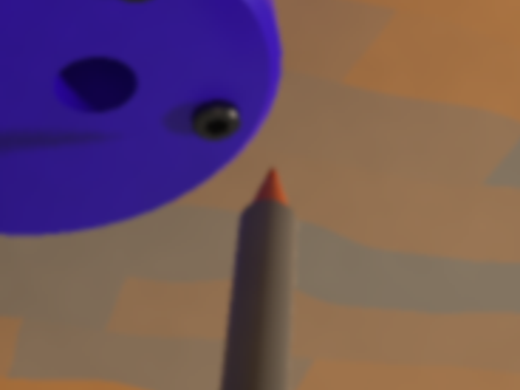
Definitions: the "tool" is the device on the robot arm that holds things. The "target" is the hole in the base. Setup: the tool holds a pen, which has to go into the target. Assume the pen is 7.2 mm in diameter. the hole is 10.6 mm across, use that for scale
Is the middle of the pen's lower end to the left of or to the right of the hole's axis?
Right
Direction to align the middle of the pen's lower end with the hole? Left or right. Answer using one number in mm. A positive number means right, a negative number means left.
-21.3
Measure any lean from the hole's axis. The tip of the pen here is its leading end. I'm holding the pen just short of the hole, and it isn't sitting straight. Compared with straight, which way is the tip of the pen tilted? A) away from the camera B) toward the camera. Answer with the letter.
A
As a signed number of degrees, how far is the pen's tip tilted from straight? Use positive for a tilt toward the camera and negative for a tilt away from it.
-18°
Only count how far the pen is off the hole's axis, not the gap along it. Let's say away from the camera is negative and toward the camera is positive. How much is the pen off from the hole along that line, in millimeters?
-9.6 mm
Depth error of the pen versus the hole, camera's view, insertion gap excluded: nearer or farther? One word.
farther
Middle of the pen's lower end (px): (272, 170)
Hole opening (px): (95, 85)
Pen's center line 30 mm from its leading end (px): (259, 325)
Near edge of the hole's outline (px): (91, 56)
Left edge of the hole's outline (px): (53, 90)
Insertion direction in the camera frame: [-0.16, -0.65, 0.75]
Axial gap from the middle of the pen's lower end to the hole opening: 9.0 mm
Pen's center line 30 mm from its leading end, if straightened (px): (303, 380)
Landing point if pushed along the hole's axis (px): (264, 116)
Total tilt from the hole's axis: 20 degrees
